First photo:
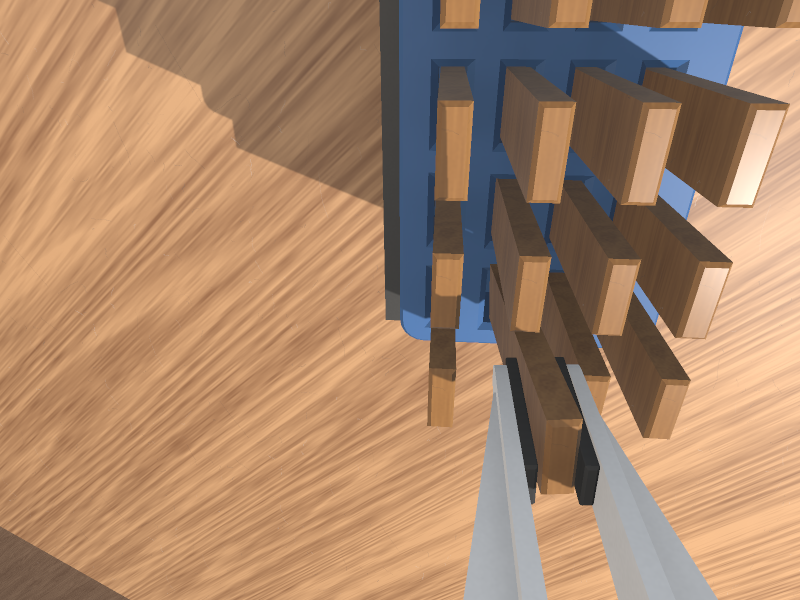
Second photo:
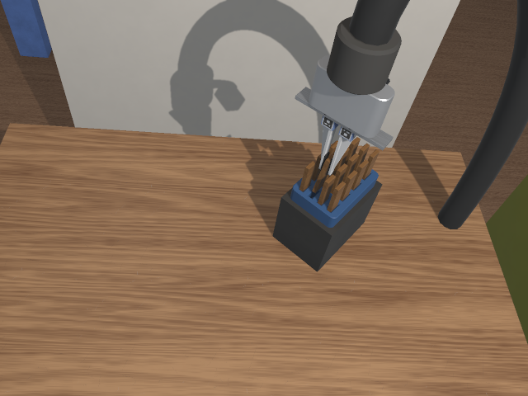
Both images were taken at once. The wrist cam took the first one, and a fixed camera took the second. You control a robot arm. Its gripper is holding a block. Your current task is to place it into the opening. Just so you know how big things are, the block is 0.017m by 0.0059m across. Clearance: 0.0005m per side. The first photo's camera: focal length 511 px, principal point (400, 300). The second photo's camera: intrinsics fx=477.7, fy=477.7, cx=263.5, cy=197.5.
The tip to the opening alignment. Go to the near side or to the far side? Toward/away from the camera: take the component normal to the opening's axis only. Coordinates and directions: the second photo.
near side
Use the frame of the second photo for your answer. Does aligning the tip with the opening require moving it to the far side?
no
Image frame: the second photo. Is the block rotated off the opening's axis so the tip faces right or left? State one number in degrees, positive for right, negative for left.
-5
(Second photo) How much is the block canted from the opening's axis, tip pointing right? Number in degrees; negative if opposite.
-5
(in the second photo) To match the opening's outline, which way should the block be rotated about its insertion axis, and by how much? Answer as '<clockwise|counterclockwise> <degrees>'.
clockwise 4
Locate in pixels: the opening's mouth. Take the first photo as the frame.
(497, 300)
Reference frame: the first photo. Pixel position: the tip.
(499, 289)
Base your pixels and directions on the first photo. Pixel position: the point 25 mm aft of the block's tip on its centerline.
(515, 333)
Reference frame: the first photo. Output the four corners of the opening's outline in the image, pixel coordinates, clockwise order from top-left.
(487, 273), (512, 273), (506, 326), (483, 325)
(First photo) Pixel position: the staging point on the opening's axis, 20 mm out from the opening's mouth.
(503, 337)
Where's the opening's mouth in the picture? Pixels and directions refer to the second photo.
(314, 192)
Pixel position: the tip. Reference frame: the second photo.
(316, 189)
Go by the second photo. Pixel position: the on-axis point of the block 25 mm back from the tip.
(321, 177)
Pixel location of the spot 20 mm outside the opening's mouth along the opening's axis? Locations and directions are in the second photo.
(316, 183)
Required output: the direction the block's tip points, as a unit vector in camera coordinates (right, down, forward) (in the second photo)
[-0.19, 0.59, 0.78]
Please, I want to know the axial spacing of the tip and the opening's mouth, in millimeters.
3.3
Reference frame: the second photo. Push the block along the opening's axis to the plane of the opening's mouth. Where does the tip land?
(316, 190)
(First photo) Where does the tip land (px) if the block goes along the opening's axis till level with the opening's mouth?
(498, 284)
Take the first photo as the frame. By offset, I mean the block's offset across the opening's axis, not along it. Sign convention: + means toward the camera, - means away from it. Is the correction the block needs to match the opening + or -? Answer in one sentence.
The correction is -.
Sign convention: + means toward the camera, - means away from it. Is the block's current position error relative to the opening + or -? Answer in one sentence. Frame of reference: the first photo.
The error is +.
